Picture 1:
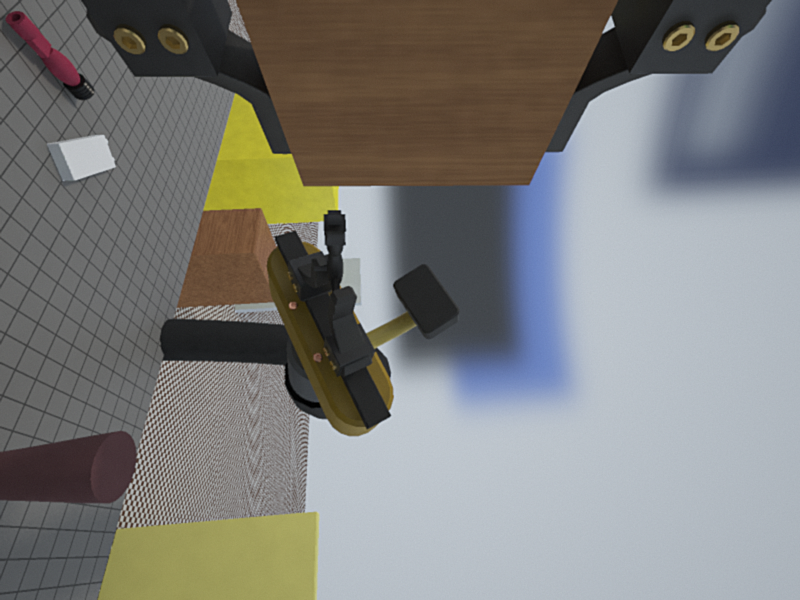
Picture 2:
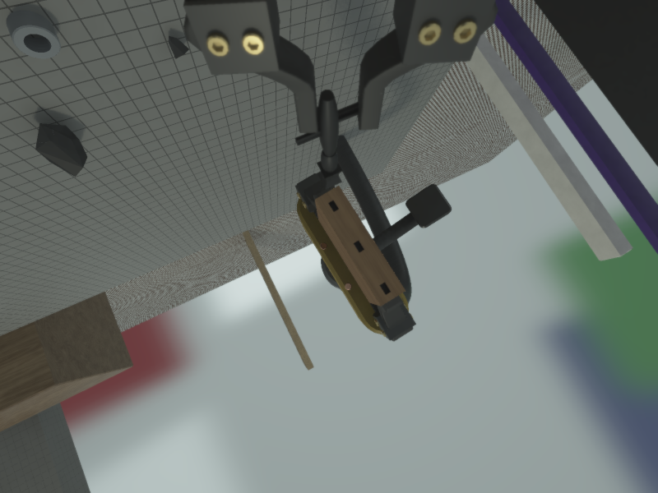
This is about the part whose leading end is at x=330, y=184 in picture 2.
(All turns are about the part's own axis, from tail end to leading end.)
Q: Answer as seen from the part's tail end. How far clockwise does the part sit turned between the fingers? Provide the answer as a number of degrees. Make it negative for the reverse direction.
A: -23
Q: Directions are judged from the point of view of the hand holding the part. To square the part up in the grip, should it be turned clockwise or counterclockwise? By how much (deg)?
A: 23° clockwise
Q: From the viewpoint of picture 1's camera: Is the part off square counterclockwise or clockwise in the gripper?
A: Clockwise
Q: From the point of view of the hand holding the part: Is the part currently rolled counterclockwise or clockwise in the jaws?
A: Counterclockwise
